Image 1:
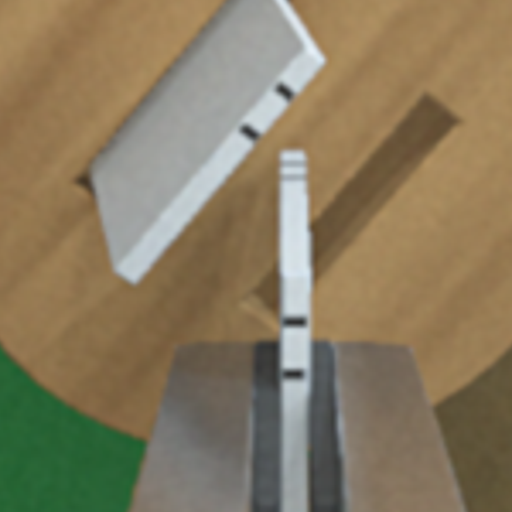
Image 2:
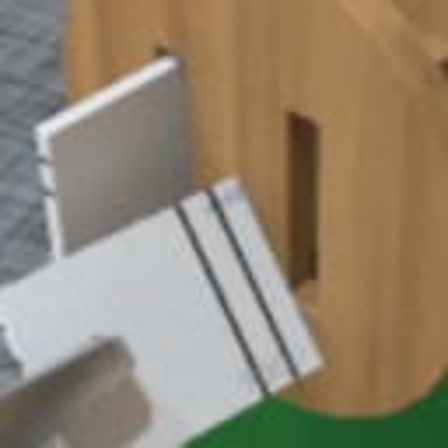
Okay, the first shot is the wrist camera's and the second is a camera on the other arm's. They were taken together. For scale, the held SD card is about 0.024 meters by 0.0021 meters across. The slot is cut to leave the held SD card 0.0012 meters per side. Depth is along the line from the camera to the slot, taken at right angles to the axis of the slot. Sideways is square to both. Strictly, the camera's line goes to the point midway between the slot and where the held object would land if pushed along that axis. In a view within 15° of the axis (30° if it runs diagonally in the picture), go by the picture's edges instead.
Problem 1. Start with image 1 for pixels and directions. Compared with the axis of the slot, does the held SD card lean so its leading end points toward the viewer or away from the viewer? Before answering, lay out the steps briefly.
Leading end at (292, 273)
30 mm back along its center line: (294, 408)
If it were straight, that would be at (364, 435)
The difference has a component of 50.7 px toward the viewer
At about 10.75 px/mm, that's 50.7 / 10.75 = 4.7 mm
Its back end leans asin(4.7 / 30) = 9° that way, so its leading end points away from the viewer
Answer: away
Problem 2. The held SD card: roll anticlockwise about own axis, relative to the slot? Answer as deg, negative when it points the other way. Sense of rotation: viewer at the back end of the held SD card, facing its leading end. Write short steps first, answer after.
Across its leading end, its midline runs from (280, 273) to (303, 273)
Matched to the slot, that would run from (283, 266) to (300, 280)
So it's rolled about 40° anticlockwise
Answer: 40
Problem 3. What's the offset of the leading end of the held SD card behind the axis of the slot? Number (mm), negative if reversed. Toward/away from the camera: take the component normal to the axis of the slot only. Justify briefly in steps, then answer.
Image 1: leading end at (292, 273), slot at (351, 214)
Image 2: leading end at (276, 271), slot at (301, 216)
Let g be the gap along the axis, d the offset away from image 1's camera, and s the offset to the right in image 1
s ≈ -7.5 mm
In image 1 it looks 2.1 mm out along the axis: 0.45 g + 0.89 d + 0.05 s = 2.1
In image 2 it looks 5.9 mm out along the axis: 0.8 g - 0.17 d - 0.57 s = 5.9
Solving: g = 2.4 mm, d = 1.6 mm
Answer: 1.6
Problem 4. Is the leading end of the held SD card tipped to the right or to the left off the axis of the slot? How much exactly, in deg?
7° right
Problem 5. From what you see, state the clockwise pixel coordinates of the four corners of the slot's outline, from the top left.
(426, 96), (460, 123), (279, 327), (244, 303)
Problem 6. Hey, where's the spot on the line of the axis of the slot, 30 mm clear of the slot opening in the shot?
(434, 362)
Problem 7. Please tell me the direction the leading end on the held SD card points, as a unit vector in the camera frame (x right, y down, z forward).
[-0.03, -0.37, 0.93]
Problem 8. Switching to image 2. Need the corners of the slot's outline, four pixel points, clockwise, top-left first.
(285, 111), (317, 126), (314, 313), (286, 296)
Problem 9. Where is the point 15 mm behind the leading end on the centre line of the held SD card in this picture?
(169, 327)
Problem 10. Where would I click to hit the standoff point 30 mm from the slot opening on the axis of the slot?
(104, 349)
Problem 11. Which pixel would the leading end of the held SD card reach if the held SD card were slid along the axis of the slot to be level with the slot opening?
(290, 262)
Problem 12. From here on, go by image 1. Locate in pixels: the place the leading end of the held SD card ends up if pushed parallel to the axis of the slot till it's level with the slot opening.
(287, 263)
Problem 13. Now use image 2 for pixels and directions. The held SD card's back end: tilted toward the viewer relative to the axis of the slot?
no
